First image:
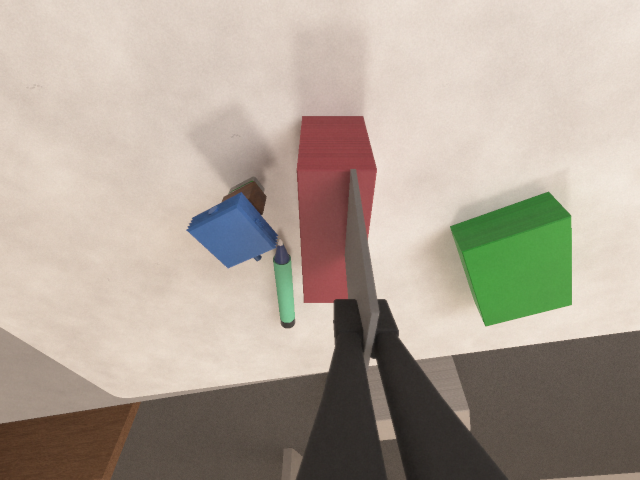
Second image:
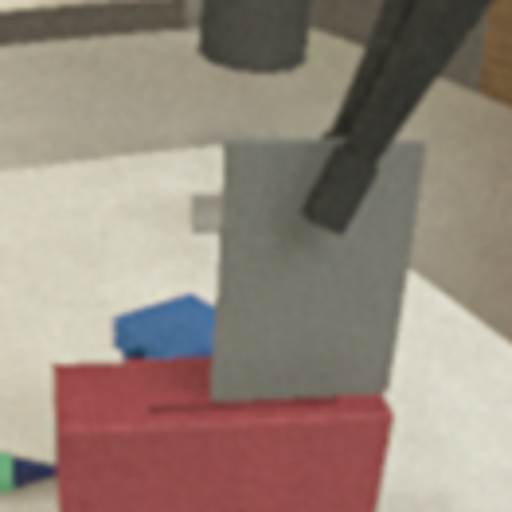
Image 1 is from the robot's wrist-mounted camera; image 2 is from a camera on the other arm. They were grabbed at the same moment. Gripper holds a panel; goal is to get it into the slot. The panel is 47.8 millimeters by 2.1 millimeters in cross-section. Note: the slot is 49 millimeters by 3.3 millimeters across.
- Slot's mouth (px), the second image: (245, 405)
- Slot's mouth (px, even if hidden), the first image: (353, 241)
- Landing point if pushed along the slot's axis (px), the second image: (301, 397)

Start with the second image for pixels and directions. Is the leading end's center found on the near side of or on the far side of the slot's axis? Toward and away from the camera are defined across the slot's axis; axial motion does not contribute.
Far side

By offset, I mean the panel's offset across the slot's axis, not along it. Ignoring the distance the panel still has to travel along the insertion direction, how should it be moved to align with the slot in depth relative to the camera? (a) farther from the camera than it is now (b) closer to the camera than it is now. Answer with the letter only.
b
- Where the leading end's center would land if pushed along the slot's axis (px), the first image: (349, 215)
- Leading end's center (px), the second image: (301, 395)

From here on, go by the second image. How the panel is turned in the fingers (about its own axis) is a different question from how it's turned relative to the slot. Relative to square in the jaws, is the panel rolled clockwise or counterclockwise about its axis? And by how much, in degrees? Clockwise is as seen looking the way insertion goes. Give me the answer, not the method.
0°
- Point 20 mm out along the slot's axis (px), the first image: (356, 272)

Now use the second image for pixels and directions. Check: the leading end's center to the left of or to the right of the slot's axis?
Right

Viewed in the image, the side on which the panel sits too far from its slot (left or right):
Right
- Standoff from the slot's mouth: 0.5 mm

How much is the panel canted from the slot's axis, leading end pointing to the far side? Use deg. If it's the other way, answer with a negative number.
0
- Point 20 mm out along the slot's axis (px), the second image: (250, 336)
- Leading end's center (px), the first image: (349, 216)
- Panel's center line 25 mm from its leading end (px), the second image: (311, 310)

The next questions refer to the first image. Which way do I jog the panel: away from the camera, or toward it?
away

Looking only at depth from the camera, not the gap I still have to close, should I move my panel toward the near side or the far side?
Toward the far side.
